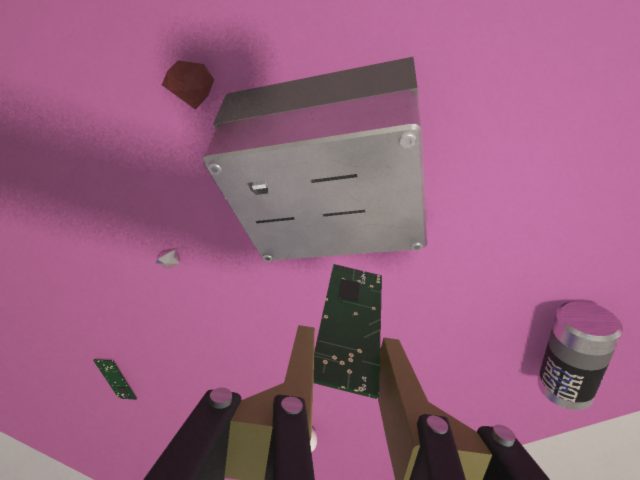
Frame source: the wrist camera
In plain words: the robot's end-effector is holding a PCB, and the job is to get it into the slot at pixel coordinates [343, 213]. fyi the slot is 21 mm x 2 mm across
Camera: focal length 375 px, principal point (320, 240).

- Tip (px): (357, 270)
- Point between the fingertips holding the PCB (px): (344, 353)
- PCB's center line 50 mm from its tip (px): (345, 367)
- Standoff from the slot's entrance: 35.9 mm
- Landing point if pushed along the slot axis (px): (359, 207)
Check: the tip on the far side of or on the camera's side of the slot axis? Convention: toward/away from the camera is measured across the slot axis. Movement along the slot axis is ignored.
Camera's side
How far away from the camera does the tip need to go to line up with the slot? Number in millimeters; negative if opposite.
+4.3
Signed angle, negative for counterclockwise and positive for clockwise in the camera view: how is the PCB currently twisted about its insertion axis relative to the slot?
22°
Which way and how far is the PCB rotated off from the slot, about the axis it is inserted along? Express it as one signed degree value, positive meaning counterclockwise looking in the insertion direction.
-22°
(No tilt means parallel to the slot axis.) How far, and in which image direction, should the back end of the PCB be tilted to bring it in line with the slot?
3° to the right
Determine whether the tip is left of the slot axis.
No
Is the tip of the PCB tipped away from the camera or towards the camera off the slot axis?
Away
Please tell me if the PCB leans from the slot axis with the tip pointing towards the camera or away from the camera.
Away
